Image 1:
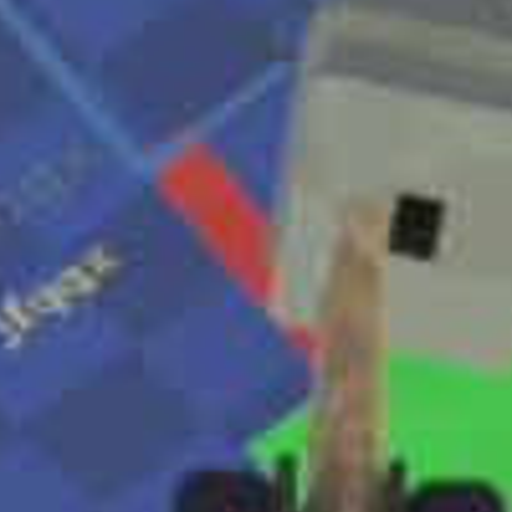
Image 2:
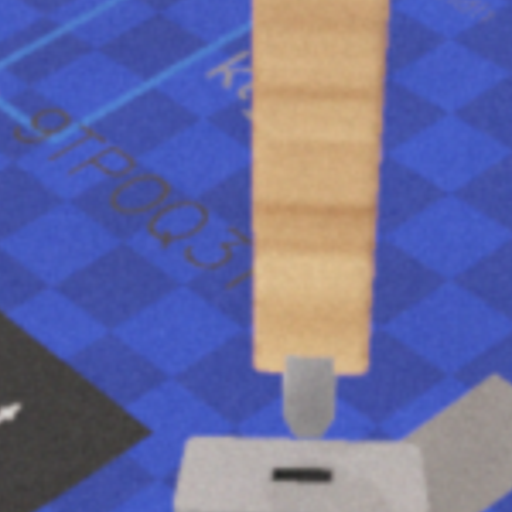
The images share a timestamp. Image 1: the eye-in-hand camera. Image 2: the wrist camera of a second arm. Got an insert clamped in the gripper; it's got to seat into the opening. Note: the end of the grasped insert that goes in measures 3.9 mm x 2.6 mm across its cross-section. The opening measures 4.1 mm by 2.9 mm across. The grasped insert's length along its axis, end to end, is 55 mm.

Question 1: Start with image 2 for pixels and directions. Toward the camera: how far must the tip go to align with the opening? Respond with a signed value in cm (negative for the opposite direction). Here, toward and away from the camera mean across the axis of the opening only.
+0.41

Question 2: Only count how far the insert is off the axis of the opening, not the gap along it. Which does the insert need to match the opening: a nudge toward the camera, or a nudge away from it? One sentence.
It needs a nudge toward the camera.

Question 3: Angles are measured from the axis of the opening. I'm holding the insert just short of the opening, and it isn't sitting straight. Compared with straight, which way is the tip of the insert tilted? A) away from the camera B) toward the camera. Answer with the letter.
A

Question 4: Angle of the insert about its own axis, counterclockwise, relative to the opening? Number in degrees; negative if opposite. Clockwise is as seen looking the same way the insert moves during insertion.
-3

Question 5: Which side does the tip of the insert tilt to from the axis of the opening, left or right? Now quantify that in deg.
0°

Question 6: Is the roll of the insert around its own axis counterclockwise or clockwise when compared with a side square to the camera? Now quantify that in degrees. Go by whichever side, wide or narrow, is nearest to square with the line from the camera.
Unclear from this view: somewhere between 25° clockwise and 7° counterclockwise. A closer look or another angle would help.

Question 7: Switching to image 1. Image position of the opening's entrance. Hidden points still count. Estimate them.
(415, 227)

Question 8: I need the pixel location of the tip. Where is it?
(350, 219)

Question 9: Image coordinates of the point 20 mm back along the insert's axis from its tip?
(345, 374)

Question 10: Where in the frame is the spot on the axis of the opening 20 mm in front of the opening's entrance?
(381, 372)

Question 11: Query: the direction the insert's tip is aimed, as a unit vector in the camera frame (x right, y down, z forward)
[0.04, -0.55, 0.84]

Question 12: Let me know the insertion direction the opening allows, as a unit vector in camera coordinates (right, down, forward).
[0.14, -0.52, 0.84]

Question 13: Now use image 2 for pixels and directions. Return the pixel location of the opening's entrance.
(302, 475)

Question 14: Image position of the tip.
(308, 434)

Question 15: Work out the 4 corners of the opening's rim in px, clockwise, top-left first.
(274, 467), (330, 469), (330, 482), (273, 480)

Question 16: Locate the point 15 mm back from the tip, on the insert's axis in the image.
(314, 237)

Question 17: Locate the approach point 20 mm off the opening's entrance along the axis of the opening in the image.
(311, 196)

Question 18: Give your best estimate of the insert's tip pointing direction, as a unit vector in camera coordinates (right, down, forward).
[-0.01, 0.84, 0.55]

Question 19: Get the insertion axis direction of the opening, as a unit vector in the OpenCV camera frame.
[-0.02, 0.89, 0.46]

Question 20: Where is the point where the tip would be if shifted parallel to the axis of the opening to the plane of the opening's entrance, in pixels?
(307, 457)

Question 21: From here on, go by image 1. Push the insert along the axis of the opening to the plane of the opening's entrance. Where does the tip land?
(354, 207)

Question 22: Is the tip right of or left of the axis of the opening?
left

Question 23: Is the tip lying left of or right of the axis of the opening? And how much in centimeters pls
0.41 cm left
